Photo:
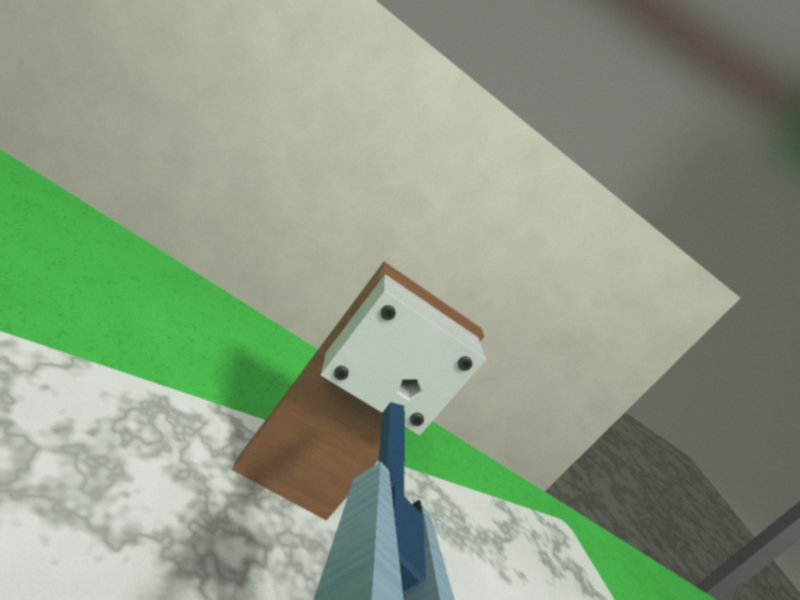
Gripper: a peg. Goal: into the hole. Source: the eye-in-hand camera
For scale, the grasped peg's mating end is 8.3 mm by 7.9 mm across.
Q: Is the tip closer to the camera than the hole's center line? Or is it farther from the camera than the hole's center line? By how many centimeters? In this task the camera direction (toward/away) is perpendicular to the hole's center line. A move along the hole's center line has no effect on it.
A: Farther, 0.1 cm
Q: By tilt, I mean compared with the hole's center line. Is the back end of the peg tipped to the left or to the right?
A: left
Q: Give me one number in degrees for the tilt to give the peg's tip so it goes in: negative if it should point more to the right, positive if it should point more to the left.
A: +2°
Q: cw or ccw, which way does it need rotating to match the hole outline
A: ccw
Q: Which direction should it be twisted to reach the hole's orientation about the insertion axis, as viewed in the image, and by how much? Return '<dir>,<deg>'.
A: counterclockwise,17
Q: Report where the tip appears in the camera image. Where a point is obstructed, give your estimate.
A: (394, 411)
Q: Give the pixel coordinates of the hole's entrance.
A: (409, 388)
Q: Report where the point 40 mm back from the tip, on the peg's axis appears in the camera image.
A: (391, 487)
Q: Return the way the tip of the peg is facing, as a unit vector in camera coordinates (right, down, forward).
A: [0.01, -0.34, 0.94]
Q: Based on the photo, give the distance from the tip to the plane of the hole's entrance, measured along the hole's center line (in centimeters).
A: 1.3 cm
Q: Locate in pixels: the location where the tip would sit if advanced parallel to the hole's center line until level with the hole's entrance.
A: (394, 391)
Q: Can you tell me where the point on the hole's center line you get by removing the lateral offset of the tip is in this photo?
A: (410, 408)
